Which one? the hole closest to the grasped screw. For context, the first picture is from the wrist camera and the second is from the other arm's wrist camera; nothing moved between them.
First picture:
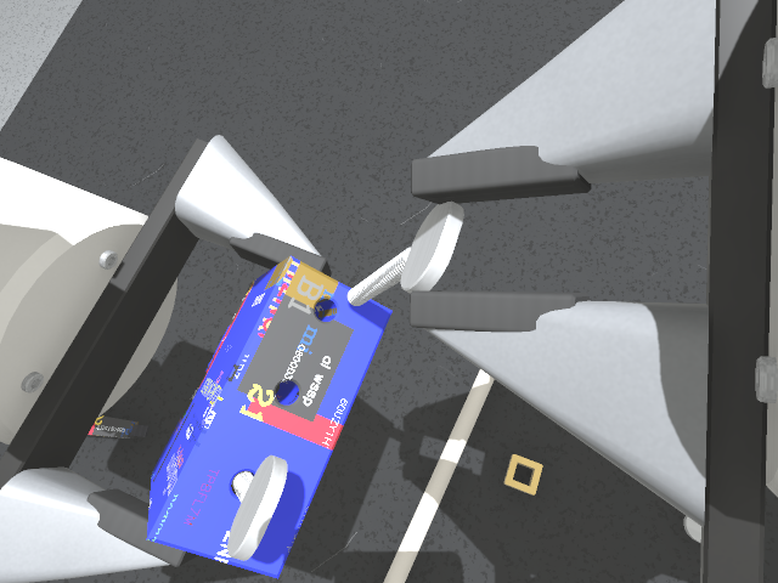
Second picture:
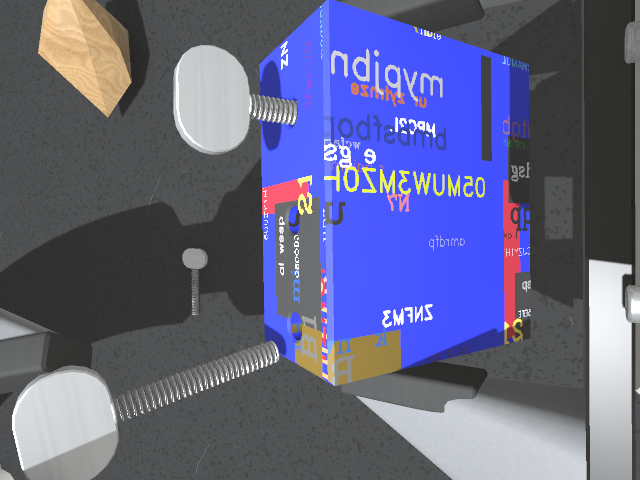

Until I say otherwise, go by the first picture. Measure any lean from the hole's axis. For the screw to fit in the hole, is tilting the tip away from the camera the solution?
Yes
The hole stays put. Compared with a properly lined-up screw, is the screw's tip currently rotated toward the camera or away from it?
The tip is rotated 3° toward the camera.
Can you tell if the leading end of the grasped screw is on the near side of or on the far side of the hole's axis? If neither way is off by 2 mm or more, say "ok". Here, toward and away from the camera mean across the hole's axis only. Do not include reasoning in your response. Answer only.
far side
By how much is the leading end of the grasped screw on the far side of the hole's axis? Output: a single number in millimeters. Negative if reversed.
8
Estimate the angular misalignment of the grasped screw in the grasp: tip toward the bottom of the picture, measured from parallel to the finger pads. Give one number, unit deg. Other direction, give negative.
16
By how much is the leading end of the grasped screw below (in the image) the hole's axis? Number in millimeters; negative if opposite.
-2
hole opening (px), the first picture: x=326, y=310
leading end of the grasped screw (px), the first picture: x=355, y=297
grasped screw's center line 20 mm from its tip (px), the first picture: x=388, y=275
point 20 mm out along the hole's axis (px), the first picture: x=354, y=304
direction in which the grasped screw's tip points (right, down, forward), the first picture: [-0.42, 0.25, 0.87]
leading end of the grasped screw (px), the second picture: x=274, y=350
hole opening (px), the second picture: x=294, y=326
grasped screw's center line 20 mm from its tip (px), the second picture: x=183, y=384
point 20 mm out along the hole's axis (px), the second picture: x=198, y=340
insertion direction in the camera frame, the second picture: [0.86, -0.02, 0.51]
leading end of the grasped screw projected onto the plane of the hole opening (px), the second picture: x=284, y=349
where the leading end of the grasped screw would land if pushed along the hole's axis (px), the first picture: x=352, y=298
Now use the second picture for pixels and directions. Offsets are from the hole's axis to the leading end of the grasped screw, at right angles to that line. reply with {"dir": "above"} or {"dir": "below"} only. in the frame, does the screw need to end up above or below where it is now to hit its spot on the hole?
{"dir": "above"}
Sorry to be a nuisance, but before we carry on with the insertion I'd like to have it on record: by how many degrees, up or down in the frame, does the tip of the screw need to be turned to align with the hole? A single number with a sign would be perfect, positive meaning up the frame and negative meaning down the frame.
-9°
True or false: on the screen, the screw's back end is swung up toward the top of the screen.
False
